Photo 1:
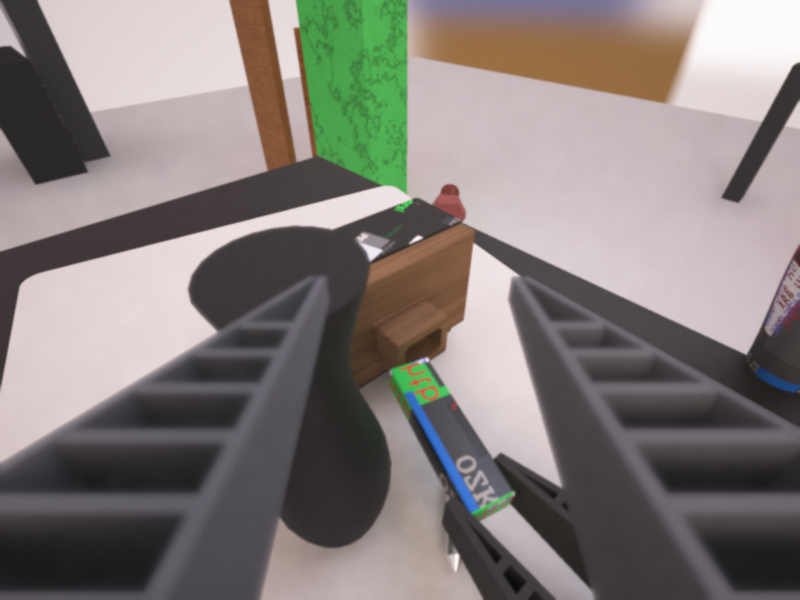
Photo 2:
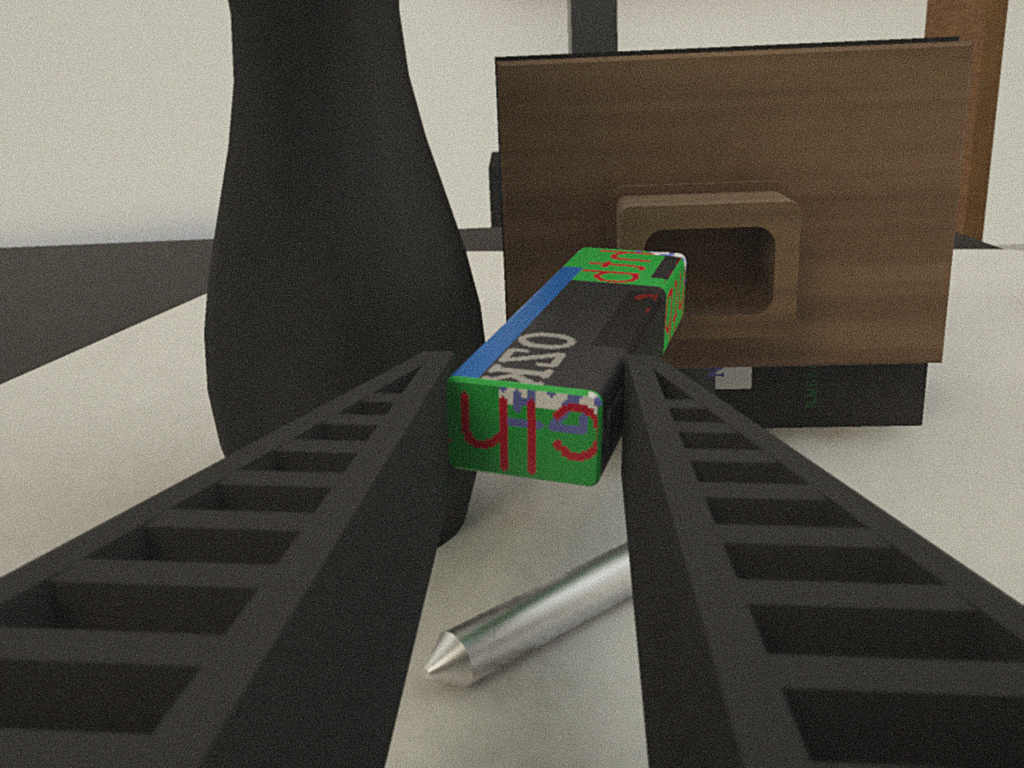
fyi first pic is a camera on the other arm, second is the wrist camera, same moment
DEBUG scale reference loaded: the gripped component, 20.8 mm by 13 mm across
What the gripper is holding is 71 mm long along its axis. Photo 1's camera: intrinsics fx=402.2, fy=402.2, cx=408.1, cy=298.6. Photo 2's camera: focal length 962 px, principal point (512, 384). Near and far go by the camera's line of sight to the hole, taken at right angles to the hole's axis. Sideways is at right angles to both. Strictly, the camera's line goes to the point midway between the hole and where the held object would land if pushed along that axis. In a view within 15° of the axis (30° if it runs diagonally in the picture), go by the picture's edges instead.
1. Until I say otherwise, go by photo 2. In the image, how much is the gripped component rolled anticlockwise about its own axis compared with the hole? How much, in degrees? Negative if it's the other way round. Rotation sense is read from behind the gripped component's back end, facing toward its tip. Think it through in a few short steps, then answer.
Across its tip, its midline runs from (580, 279) to (682, 286)
Matched to the hole, that would run from (580, 281) to (683, 284)
So it's rolled about 2° clockwise
Answer: -2
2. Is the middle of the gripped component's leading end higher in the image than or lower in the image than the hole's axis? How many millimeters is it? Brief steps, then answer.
Tip at (630, 282), hole at (708, 272)
Gap along the axis ≈ 5.8 mm
Pushed straight in, it lands at (629, 276)
Its miss has a component of 5.1 px toward the bottom of the picture
Scale that way ≈ 5.0 px/mm
Offset = 5.1 / 5.0 = 1.0 mm
Answer: lower, 1.0 mm
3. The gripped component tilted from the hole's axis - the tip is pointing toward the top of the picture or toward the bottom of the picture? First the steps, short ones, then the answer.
Tip at (630, 282)
50 mm back along its center line: (563, 374)
If it were straight, that would be at (651, 355)
The difference has a component of 23.4 px toward the bottom of the picture
At about 6.62 px/mm, that's 23.4 / 6.62 = 3.5 mm
Its back end leans asin(3.5 / 50) = 4° that way, so its tip points toward the top of the picture
Answer: up
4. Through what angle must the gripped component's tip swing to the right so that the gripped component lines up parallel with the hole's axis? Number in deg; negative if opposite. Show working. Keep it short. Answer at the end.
Tip at (630, 282)
50 mm back along its center line: (563, 374)
If it were straight, that would be at (651, 355)
The difference has a component of 86.4 px to the left
At about 6.94 px/mm, that's 86.4 / 6.94 = 12.4 mm
Its back end leans asin(12.4 / 50) = 14° that way, so its tip points to the right
Answer: -14
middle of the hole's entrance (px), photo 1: (423, 348)
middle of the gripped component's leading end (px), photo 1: (408, 371)
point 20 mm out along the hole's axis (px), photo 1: (451, 371)
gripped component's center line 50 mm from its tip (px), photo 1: (461, 461)
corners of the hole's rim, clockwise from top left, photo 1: (405, 348), (442, 325), (440, 349), (405, 372)
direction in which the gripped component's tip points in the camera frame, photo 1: [-0.44, -0.62, 0.65]
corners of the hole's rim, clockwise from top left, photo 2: (644, 230), (776, 226), (772, 314), (644, 317)
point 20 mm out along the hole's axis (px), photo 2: (724, 295)
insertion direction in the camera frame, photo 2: [0.06, -0.31, 0.95]
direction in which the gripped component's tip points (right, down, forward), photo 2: [0.31, -0.36, 0.88]
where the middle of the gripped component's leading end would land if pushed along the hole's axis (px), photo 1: (400, 364)
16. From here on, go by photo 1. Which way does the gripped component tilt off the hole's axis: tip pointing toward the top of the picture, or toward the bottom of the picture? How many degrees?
up, 14°
